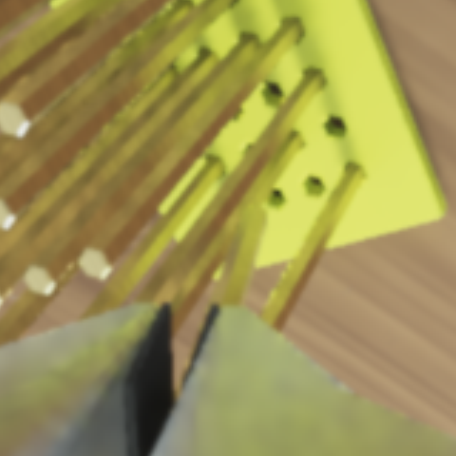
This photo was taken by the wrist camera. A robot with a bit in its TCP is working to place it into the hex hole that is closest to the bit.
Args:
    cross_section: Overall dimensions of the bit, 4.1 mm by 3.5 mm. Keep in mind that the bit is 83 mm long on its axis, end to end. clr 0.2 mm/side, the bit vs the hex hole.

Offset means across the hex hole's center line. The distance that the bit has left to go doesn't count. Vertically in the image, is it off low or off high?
High

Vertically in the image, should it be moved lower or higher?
Lower

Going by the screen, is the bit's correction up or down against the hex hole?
The correction is down on the screen.

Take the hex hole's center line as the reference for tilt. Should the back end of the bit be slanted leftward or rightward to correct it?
It should be slanted leftward.

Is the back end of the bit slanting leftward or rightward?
It slants rightward.

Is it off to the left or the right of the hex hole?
left

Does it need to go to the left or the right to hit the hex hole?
right

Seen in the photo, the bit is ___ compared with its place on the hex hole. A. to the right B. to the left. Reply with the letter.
B

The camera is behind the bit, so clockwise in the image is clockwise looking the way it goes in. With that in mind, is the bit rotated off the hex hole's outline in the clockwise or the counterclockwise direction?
It's rotated off in the clockwise direction.

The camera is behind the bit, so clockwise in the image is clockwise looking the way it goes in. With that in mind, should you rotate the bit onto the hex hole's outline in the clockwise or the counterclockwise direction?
Rotate it in the counterclockwise direction.

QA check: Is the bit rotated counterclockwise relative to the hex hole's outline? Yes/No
No

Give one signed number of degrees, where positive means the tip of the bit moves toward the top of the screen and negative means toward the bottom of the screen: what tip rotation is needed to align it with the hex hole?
13

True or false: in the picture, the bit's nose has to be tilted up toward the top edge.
True
